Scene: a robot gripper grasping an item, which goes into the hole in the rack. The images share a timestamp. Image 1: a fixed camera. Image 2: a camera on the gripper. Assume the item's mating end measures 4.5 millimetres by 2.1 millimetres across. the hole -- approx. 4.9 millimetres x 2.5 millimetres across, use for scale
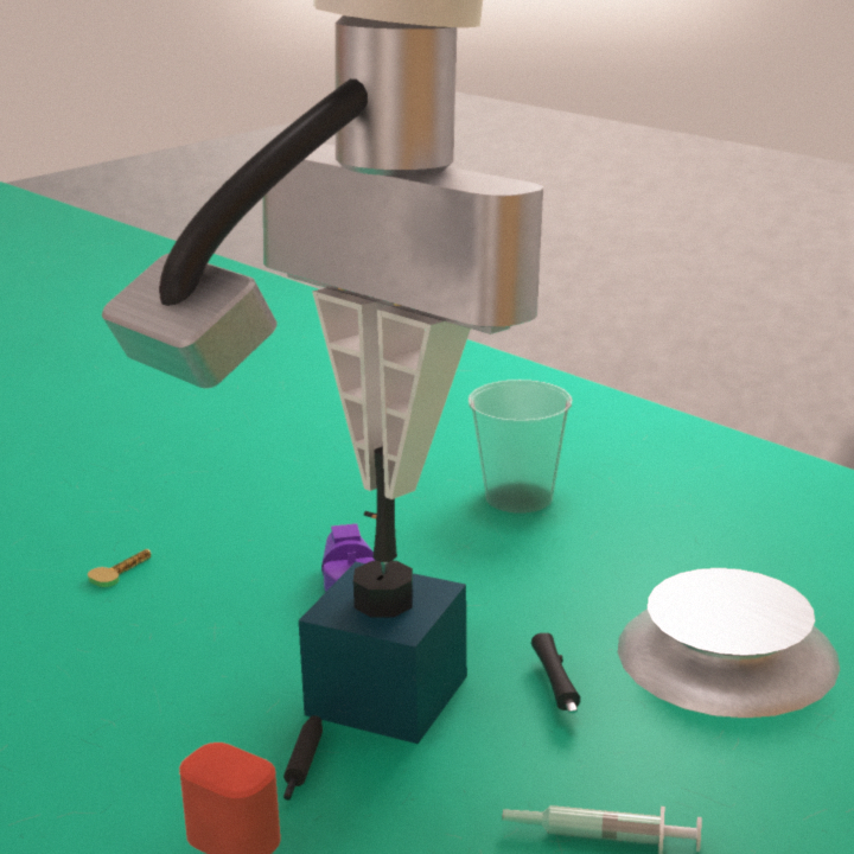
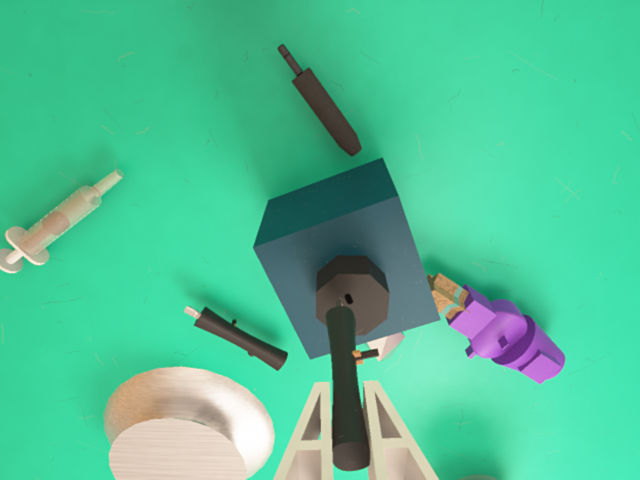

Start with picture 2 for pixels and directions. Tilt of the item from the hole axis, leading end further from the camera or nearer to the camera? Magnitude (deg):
nearer, 5°
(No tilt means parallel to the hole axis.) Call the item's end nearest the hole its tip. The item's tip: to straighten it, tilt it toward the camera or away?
Away, by 5°.
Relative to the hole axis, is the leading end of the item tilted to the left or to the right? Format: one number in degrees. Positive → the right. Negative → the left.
-1
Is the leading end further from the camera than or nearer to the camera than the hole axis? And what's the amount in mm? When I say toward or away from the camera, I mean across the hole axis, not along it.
nearer, 1 mm
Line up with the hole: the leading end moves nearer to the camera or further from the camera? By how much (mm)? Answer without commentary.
further, 1 mm
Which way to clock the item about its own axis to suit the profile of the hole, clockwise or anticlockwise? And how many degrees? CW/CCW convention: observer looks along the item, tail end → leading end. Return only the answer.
anticlockwise, 6°
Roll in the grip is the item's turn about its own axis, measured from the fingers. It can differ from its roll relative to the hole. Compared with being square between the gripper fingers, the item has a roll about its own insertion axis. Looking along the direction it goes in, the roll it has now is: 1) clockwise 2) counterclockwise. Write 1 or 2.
2
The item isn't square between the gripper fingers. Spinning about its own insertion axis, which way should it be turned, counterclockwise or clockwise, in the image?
clockwise
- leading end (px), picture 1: (384, 573)
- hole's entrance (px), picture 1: (380, 577)
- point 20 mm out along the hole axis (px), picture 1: (378, 539)
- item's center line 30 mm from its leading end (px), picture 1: (385, 513)
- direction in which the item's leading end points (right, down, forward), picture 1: [-0.02, 0.94, 0.34]
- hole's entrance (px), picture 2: (348, 299)
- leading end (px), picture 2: (339, 304)
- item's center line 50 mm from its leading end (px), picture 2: (348, 420)
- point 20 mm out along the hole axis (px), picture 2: (351, 332)
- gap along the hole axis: 4 mm
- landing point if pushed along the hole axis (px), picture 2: (339, 298)
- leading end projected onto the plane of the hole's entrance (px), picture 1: (385, 580)
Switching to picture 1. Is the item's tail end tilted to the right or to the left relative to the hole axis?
right
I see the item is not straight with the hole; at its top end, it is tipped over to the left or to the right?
It is tipped to the right.
